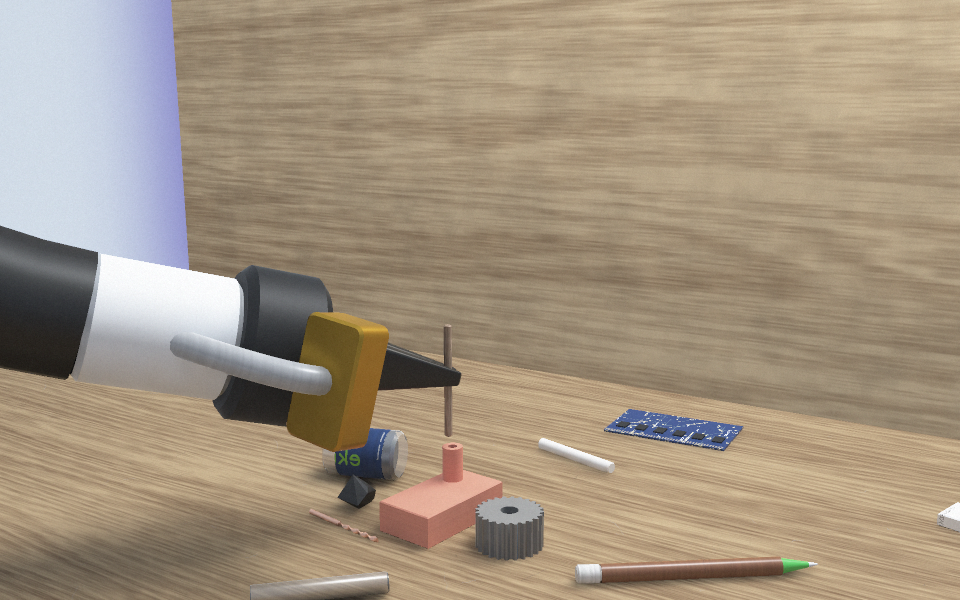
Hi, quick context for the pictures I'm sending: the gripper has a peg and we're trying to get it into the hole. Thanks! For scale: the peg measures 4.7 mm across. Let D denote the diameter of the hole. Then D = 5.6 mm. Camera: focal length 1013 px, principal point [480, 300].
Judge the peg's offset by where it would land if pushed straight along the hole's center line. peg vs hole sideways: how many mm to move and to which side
2 mm, right

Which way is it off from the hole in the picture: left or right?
Left
